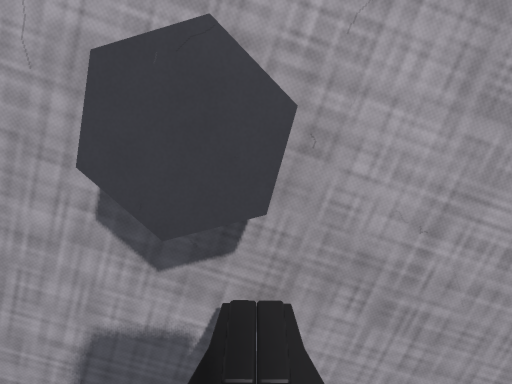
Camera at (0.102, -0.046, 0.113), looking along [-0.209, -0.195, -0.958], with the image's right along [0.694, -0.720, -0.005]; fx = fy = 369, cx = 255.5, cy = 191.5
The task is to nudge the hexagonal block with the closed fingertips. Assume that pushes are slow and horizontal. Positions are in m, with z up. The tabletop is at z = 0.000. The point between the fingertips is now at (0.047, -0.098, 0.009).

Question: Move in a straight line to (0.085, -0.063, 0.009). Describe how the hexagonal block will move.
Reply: It slides, and turns counterclockwise by about 10° (seen from above).

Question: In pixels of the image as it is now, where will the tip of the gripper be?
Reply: (261, 170)

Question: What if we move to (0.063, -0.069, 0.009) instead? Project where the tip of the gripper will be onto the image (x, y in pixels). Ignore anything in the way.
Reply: (224, 233)

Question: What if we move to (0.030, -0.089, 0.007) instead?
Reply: (204, 334)
